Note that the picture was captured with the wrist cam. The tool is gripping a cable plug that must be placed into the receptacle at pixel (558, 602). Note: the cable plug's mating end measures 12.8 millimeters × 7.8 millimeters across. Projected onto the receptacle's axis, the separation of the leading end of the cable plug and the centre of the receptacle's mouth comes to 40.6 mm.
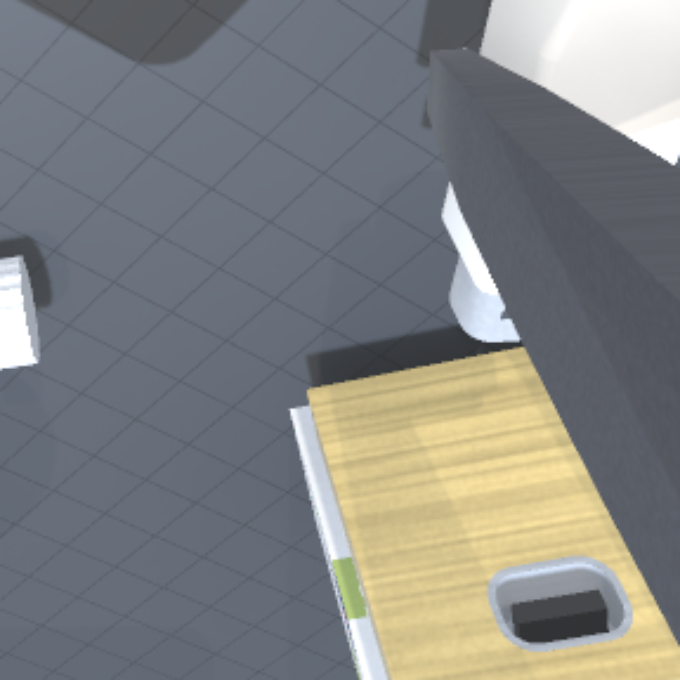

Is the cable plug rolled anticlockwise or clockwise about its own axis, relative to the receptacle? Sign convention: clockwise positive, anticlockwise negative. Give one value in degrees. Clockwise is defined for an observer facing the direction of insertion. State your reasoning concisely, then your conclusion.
Across its tip, its midline runs from (454, 315) to (572, 307)
Matched to the receptacle, that would run from (454, 314) to (573, 308)
So it's rolled about 2° anticlockwise
Answer: -2
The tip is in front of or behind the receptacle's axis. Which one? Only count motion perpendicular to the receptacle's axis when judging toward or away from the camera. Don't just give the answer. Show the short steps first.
Tip at (513, 311), receptacle at (558, 602)
Gap along the axis ≈ 40.6 mm
Pushed straight in, it lands at (532, 532)
Its miss has a component of 67.6 px away from the viewer
Scale that way ≈ 7.92 px/mm
Offset = 67.6 / 7.92 = 8.5 mm
Answer: behind
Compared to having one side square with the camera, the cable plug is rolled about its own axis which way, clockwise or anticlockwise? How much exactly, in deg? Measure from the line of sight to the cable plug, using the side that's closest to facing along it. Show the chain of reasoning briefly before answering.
Across its tip, its midline runs from (454, 315) to (572, 307)
Square to the camera, that would run from (452, 288) to (577, 335)
So it's rolled about 34° anticlockwise
Answer: anticlockwise, 34°
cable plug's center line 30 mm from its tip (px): (578, 97)
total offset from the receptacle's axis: 8.8 mm
